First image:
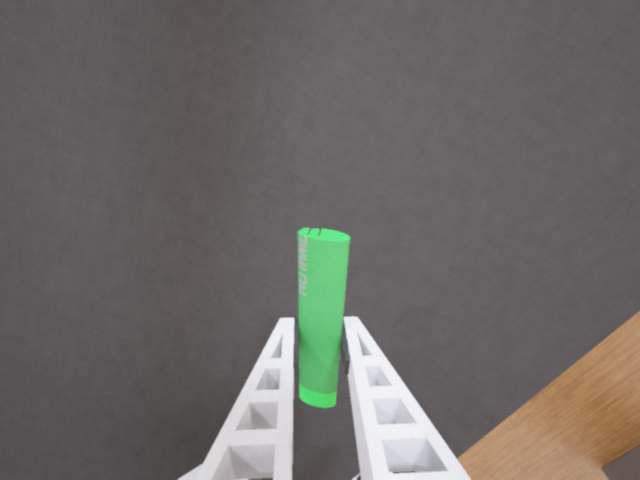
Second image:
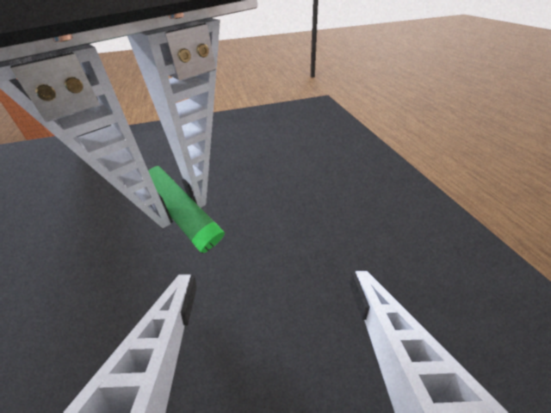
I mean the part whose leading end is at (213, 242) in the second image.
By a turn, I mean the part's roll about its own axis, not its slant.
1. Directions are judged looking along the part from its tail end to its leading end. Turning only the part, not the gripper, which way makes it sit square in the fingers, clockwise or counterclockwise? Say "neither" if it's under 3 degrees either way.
Counterclockwise
